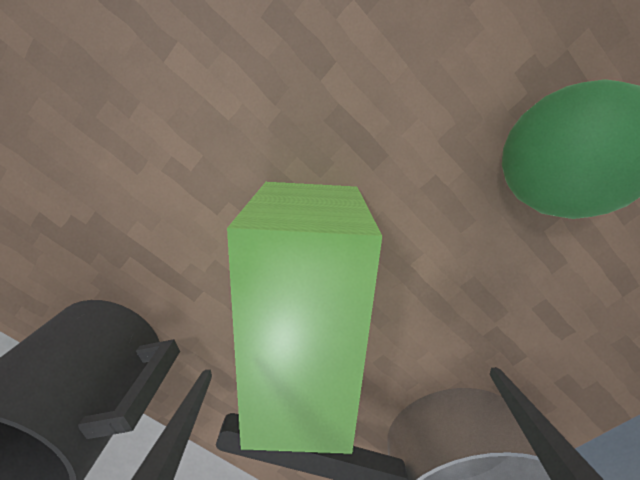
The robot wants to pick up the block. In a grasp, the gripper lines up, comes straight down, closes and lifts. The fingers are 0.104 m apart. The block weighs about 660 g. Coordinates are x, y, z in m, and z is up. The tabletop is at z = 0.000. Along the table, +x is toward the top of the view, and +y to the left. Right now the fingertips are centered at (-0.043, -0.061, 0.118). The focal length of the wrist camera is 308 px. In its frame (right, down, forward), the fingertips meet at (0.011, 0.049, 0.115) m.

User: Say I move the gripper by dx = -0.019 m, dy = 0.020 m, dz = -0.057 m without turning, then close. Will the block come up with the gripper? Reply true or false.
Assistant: true
